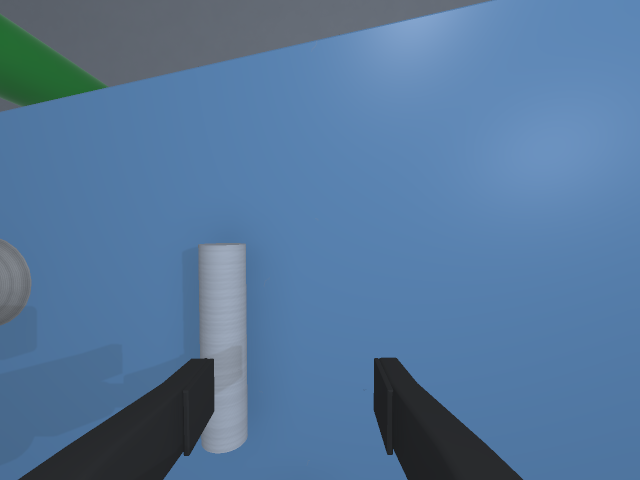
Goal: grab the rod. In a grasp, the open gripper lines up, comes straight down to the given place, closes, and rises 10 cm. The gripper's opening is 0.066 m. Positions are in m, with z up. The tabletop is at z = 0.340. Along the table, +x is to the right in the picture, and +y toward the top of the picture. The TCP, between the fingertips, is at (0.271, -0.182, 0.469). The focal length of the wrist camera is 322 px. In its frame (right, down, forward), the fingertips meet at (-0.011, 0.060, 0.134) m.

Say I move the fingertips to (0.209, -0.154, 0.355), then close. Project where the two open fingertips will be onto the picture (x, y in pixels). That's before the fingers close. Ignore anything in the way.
(179, 276) and (266, 276)

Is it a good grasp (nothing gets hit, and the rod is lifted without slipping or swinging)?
Yes
